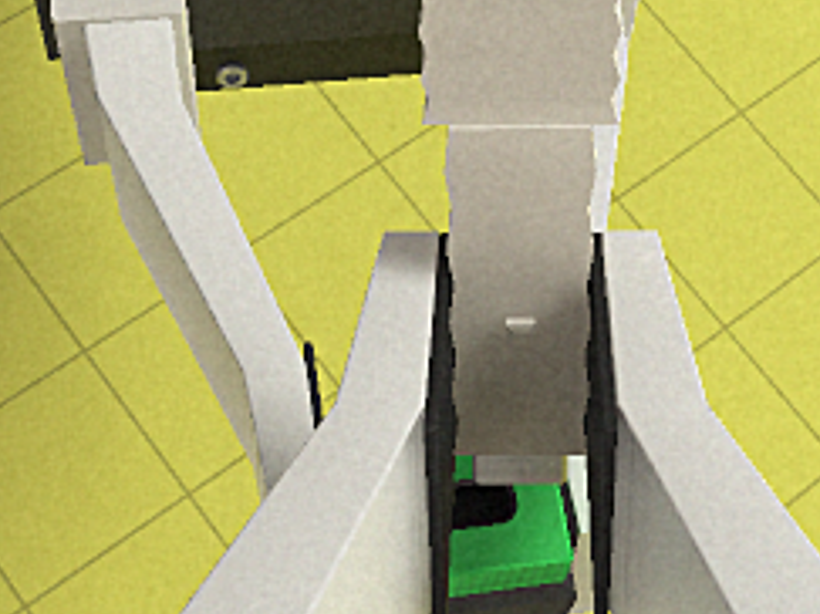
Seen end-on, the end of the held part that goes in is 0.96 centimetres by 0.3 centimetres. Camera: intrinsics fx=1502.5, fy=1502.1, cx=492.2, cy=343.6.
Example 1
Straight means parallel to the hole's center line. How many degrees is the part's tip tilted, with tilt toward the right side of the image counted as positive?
13°
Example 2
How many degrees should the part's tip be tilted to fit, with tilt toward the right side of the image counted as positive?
-13°
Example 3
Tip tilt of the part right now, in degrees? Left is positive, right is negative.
-13°
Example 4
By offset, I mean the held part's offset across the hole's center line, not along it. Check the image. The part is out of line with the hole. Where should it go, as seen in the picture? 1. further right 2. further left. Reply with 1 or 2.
2
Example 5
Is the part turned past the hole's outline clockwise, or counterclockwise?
clockwise
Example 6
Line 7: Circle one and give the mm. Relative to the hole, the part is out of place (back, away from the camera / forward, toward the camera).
Back, away from the camera, 2.4 mm
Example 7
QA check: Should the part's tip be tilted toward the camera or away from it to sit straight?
The tip should be tilted 26° away from the camera.
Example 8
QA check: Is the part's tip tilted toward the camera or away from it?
The tip is tilted 26° toward the camera.
